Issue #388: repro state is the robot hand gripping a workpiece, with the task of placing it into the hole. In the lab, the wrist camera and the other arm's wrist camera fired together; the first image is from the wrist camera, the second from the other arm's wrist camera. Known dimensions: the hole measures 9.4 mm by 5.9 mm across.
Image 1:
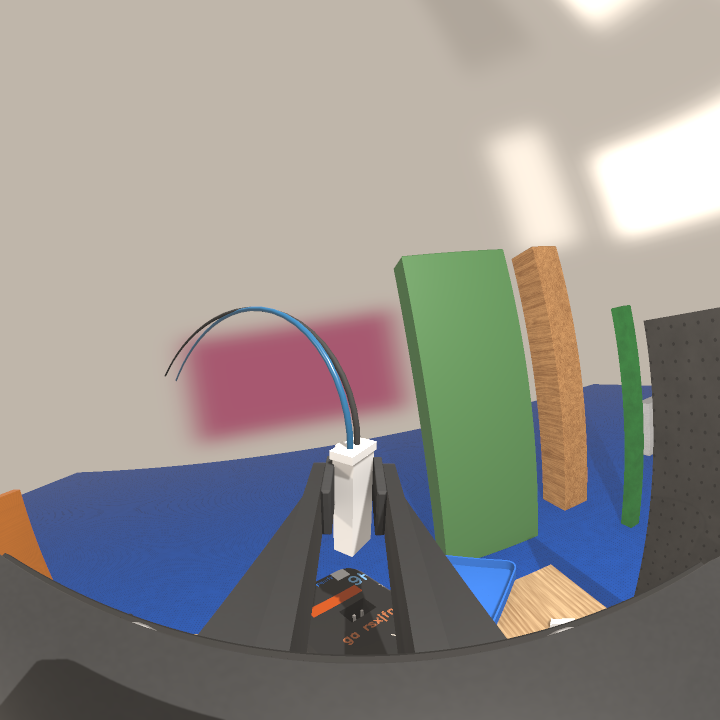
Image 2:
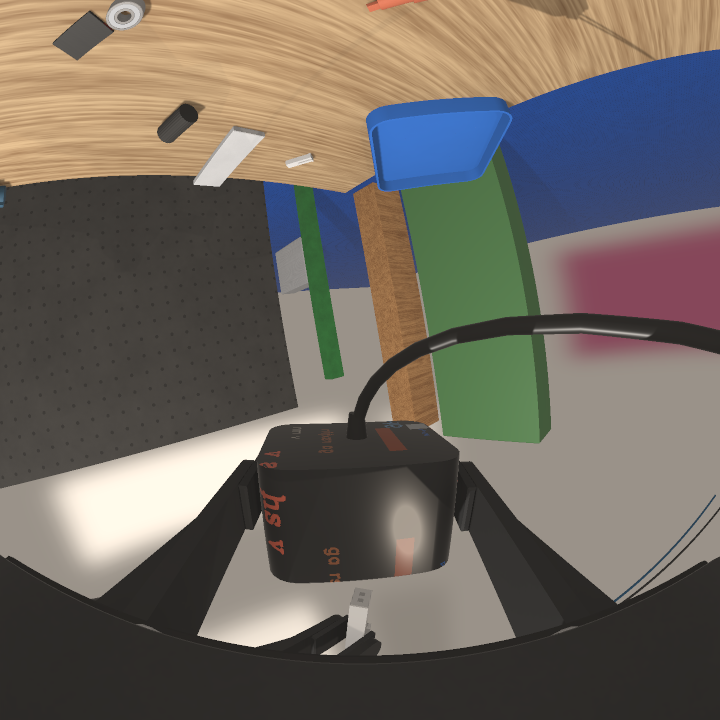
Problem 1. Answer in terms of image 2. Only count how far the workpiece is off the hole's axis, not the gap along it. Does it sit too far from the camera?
Yes.

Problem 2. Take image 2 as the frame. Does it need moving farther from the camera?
No.

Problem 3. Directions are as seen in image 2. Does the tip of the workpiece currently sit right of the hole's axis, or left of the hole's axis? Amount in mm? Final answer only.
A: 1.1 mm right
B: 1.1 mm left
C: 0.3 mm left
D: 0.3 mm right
A

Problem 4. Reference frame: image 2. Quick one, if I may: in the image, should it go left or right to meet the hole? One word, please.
left

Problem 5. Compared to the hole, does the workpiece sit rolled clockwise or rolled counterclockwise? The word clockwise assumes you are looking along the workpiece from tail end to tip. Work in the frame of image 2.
counterclockwise

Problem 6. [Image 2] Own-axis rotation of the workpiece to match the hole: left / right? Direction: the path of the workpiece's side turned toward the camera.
right

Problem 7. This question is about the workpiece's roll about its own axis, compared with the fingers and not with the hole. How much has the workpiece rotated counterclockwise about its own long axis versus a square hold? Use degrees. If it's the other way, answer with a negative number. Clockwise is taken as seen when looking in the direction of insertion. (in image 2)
-32

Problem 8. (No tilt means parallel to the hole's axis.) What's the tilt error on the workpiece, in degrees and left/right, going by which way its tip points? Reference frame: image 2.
5° right

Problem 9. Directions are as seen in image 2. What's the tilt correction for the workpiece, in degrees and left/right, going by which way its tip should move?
5° left
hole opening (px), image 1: (357, 609)
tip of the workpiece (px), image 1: (352, 544)
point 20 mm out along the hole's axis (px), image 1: (354, 560)
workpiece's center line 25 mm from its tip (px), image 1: (353, 461)
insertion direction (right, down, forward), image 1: [0.04, 0.99, 0.09]
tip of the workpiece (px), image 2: (361, 597)
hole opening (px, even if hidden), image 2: (357, 536)
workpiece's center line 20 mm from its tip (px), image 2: (356, 636)
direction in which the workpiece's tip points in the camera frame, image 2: [0.08, -0.99, -0.06]
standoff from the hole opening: 24.5 mm
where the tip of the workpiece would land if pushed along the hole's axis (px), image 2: (361, 534)
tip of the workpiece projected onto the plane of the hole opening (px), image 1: (357, 606)

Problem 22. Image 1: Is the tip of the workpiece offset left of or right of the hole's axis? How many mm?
left, 0.1 mm

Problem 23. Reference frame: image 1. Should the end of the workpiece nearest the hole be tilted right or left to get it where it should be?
right

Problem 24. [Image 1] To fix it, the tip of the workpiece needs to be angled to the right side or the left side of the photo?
It needs to be angled to the right side.
